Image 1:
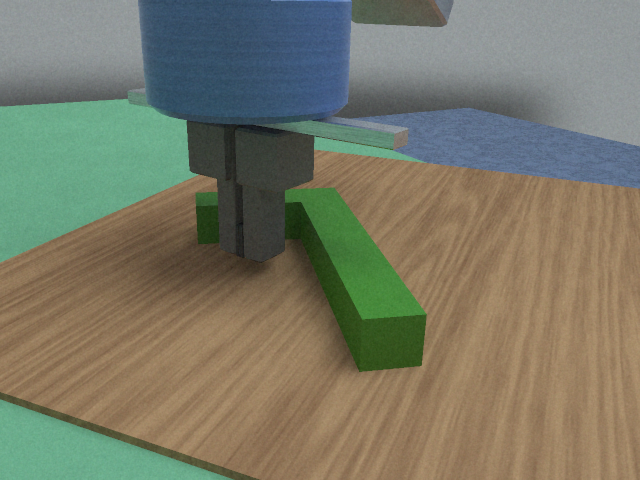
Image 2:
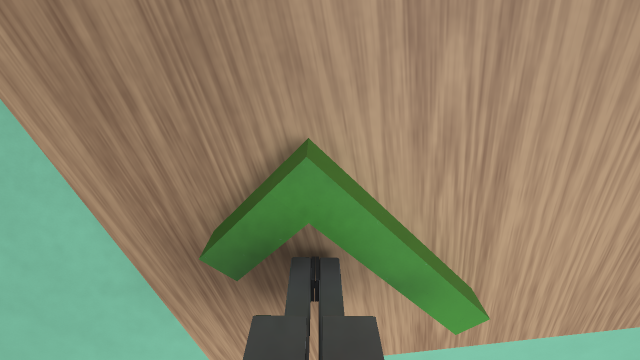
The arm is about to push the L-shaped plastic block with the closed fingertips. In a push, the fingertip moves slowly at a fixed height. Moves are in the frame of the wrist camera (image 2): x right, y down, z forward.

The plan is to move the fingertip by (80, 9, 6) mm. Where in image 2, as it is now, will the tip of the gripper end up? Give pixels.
(466, 280)

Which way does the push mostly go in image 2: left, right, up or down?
right

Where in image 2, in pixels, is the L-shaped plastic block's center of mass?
(358, 245)

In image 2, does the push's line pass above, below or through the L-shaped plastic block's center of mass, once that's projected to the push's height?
Below it

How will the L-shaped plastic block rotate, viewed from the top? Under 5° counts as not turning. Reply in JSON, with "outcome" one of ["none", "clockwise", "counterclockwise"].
{"outcome": "counterclockwise"}
